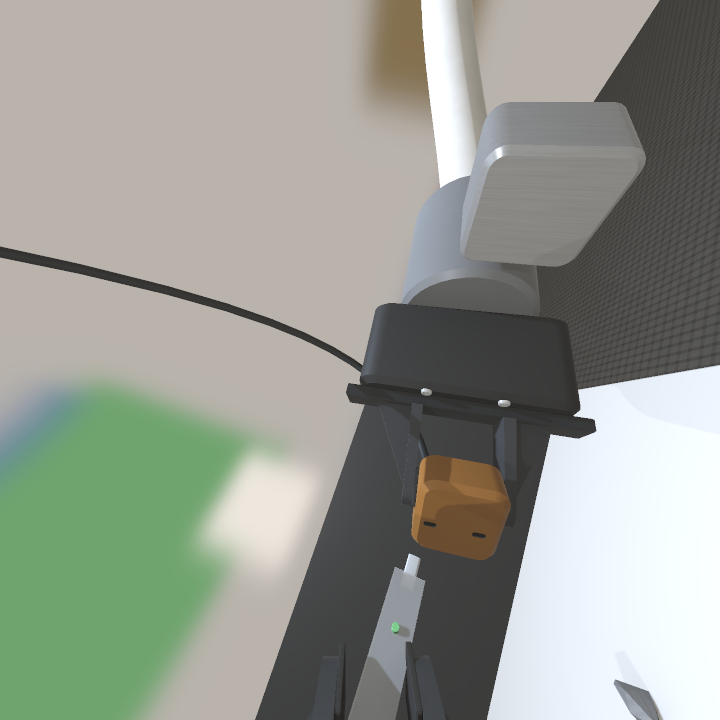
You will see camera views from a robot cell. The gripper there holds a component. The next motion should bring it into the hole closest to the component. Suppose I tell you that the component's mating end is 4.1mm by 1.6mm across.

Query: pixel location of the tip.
[414, 556]
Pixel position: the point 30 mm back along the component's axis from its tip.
[383, 675]
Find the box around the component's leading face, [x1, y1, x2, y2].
[408, 553, 420, 560]
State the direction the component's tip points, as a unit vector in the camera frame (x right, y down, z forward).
[0.40, -0.47, 0.79]
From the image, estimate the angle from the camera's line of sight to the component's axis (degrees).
64.2°
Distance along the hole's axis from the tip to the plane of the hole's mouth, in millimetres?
14 mm
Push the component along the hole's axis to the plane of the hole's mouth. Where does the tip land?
[416, 521]
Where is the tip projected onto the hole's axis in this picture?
[429, 560]
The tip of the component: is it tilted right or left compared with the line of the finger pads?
right
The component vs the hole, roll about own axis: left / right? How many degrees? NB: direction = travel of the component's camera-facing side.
Can't tell exactly from this view: somewhere between 20.0° left and 10.0° right. A closer look or another angle would help.
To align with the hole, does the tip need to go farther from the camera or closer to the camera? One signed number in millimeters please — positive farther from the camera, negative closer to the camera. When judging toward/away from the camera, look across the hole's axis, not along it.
+1
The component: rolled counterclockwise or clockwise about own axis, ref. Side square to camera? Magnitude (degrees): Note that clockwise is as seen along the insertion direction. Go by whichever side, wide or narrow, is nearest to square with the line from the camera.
Can't tell exactly from this view: probably between 25.0° clockwise and 6.0° counterclockwise. I'd look again from closer, or from another side.
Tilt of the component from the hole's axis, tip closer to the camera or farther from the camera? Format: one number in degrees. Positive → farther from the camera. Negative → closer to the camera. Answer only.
-7.5
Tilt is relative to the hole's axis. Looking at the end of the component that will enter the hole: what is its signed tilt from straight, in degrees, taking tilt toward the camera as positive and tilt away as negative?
7.5°
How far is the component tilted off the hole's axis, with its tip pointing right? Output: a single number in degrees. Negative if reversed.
+12.2
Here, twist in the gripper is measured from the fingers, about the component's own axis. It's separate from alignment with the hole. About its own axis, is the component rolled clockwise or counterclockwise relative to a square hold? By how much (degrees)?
Unclear from this view: probably between 14.0° clockwise and 16.0° counterclockwise. A closer look or another angle would help.
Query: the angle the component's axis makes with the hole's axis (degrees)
14.3°
